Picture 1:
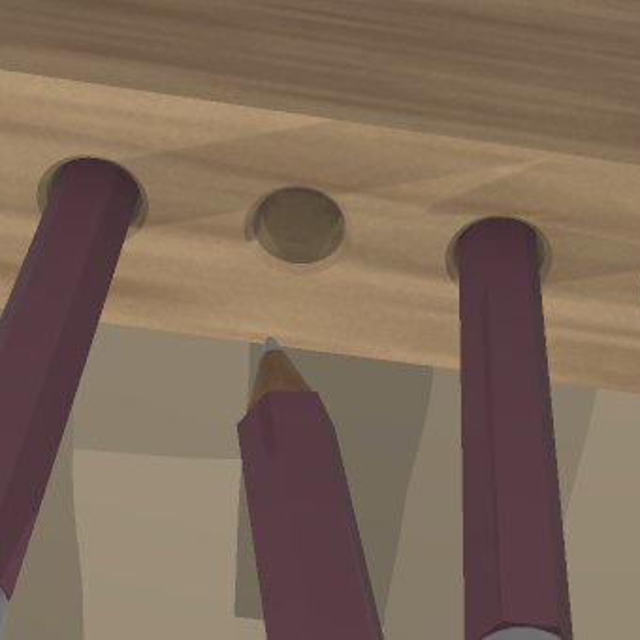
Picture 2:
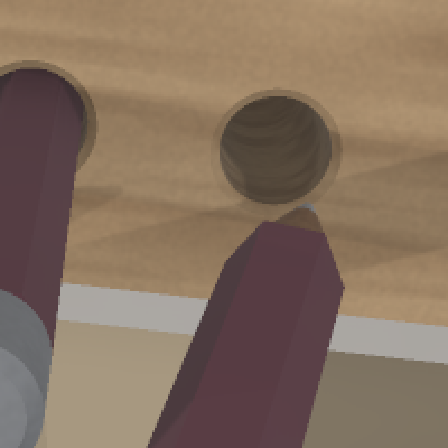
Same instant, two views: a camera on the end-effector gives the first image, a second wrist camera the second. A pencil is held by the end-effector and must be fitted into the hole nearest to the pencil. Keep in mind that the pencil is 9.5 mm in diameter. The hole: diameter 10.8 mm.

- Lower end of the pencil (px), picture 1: x=270, y=340
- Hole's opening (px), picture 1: x=298, y=230
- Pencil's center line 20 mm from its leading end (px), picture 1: x=293, y=465
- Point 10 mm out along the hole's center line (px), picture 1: x=290, y=283
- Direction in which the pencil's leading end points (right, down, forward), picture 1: [-0.22, -0.46, 0.86]
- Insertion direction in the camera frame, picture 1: [-0.01, -0.53, 0.85]
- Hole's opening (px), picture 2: x=275, y=153
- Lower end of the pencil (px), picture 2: x=307, y=207
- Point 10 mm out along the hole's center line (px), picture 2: x=283, y=184
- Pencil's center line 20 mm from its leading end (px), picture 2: x=274, y=304
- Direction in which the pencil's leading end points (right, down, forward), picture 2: [0.24, -0.45, 0.86]
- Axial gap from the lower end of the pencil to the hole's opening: 19 mm
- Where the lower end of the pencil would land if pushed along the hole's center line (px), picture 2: x=290, y=147
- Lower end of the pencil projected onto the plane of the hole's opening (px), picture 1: x=286, y=234
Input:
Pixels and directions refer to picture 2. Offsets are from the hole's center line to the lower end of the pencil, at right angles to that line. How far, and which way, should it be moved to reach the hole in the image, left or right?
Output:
1 mm left
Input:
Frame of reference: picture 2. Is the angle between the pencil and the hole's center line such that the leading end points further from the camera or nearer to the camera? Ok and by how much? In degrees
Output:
Nearer, 0.8°
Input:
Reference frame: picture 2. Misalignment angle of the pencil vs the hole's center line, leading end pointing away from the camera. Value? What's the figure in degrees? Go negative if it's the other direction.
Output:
-0.8
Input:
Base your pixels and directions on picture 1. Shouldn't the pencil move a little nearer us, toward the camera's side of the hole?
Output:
Yes
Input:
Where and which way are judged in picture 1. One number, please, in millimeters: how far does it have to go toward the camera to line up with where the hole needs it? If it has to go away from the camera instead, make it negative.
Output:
+1 mm
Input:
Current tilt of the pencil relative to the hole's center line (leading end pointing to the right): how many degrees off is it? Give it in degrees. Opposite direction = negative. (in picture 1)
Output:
-11.3
